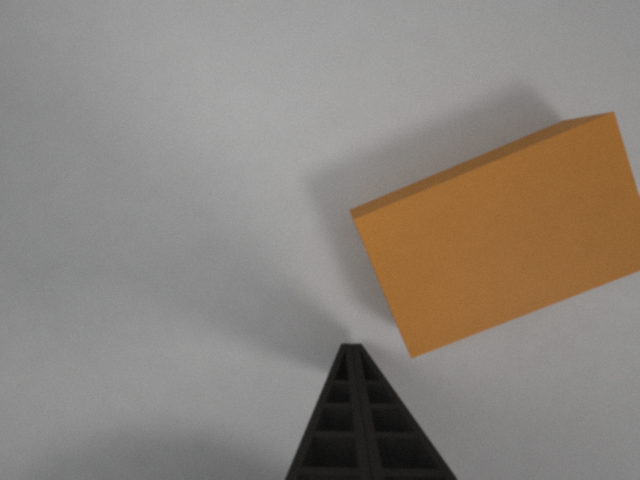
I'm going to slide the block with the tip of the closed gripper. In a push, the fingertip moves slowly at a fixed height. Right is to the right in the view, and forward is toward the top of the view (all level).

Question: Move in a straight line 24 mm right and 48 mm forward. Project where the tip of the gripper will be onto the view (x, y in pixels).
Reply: (425, 231)

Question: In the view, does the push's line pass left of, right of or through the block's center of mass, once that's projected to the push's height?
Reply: Left of it

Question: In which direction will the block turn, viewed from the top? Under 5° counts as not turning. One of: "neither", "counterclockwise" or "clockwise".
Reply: clockwise
